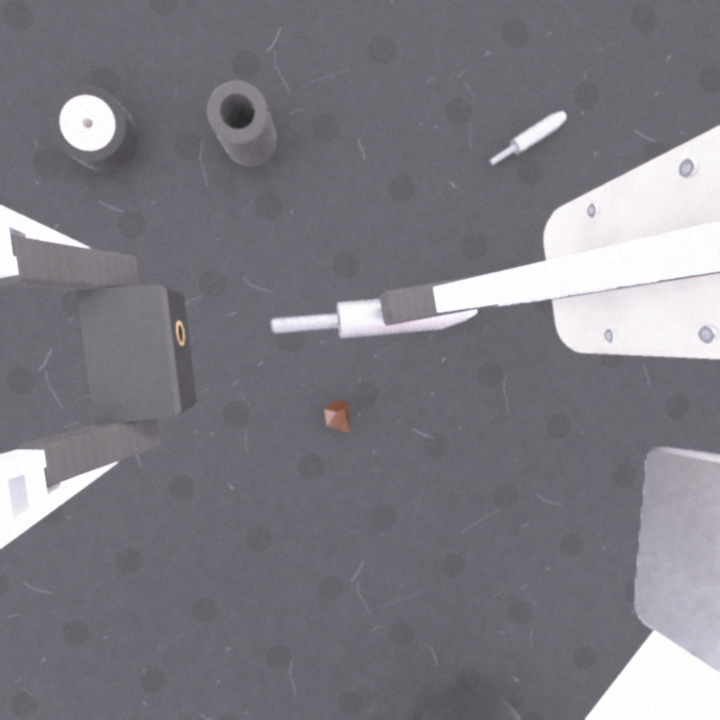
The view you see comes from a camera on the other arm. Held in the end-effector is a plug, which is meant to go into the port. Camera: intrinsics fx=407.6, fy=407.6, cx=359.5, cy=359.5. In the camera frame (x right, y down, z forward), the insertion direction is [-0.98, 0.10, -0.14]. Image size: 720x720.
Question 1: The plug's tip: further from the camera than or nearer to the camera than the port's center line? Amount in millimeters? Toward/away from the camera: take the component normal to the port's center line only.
Nearer, 2.8 mm
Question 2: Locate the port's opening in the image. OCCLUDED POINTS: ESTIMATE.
[180, 333]
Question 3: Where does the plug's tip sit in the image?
[271, 326]
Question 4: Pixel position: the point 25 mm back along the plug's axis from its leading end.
[364, 318]
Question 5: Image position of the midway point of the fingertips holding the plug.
[378, 312]
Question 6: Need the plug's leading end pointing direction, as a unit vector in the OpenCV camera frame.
[-0.98, 0.10, -0.14]
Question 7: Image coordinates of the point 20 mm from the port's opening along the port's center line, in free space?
[258, 326]
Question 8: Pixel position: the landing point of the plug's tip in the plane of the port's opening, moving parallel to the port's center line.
[177, 334]
